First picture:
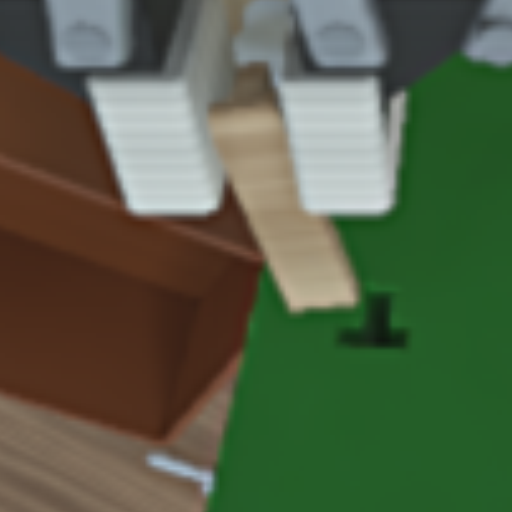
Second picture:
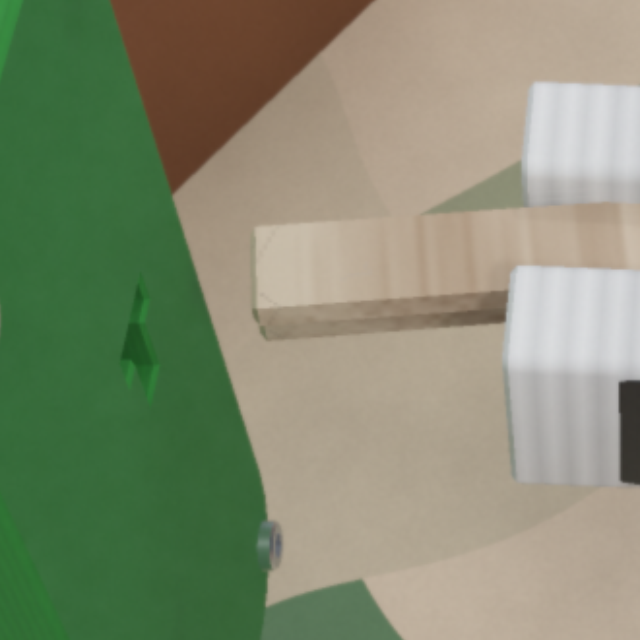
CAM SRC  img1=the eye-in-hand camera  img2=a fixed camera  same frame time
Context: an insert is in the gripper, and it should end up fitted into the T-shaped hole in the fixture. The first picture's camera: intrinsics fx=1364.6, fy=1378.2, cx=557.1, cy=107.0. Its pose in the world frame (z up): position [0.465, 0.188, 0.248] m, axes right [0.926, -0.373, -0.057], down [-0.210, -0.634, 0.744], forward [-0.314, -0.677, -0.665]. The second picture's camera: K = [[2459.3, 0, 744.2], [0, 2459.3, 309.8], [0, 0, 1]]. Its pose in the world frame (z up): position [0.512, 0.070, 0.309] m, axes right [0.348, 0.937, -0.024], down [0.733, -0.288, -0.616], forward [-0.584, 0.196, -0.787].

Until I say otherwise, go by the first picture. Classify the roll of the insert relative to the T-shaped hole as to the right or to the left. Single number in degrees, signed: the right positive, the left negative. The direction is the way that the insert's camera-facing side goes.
3

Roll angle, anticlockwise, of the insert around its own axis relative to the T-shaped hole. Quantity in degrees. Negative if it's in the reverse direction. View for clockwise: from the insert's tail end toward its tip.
3

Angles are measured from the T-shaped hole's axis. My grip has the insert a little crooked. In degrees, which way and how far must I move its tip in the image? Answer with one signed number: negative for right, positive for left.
7°

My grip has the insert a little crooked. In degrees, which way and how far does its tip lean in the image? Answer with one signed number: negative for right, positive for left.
-7°

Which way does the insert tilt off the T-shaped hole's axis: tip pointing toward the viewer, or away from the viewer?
Toward
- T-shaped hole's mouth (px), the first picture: [376, 316]
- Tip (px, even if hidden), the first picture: [328, 282]
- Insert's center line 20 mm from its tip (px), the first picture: [280, 168]
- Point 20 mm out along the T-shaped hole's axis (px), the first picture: [358, 219]
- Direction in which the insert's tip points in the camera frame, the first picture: [0.16, 0.72, 0.68]
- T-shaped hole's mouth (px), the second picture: [143, 352]
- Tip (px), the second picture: [255, 297]
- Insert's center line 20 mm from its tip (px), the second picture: [503, 278]
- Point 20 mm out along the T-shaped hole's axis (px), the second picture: [392, 353]
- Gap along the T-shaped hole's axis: 8.5 mm
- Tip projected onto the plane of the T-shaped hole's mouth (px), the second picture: [150, 296]
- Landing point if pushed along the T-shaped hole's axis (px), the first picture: [337, 321]
